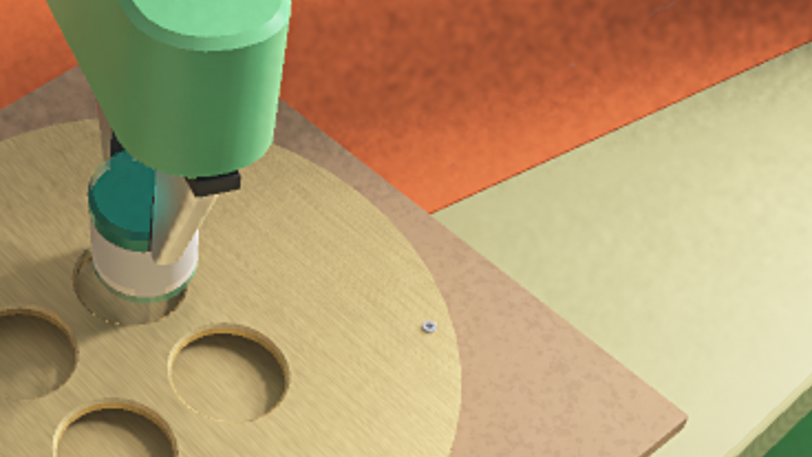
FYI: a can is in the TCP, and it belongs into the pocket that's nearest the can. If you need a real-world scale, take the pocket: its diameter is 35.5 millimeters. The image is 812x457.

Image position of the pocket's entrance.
(129, 279)
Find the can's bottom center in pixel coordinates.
(144, 260)
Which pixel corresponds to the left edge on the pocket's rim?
(75, 275)
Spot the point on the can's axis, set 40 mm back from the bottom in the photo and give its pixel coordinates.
(142, 193)
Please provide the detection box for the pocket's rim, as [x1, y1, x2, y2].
[75, 237, 184, 323]
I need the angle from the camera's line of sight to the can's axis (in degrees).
31°
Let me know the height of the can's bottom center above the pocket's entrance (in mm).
7.4 mm
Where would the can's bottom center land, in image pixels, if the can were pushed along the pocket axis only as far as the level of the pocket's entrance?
(144, 275)
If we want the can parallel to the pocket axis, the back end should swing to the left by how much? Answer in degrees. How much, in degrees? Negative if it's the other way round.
-2
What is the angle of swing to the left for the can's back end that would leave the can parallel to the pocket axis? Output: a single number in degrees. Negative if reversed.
-2
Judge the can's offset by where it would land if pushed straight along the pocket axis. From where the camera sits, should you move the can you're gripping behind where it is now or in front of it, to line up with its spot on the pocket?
In front
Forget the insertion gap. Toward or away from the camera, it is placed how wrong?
Too far away from the camera
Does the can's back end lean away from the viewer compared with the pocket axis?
No
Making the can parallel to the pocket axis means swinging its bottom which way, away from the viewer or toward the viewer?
Toward
